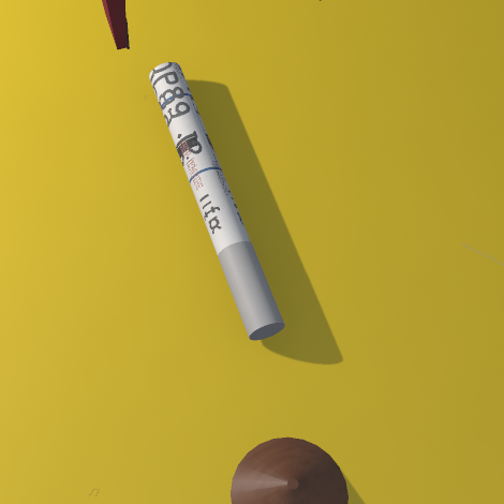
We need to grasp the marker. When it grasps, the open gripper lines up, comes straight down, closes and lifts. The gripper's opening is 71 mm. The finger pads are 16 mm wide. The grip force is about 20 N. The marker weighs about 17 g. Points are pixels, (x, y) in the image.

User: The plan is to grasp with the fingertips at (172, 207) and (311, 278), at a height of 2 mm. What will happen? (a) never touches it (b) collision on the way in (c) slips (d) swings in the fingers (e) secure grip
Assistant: e
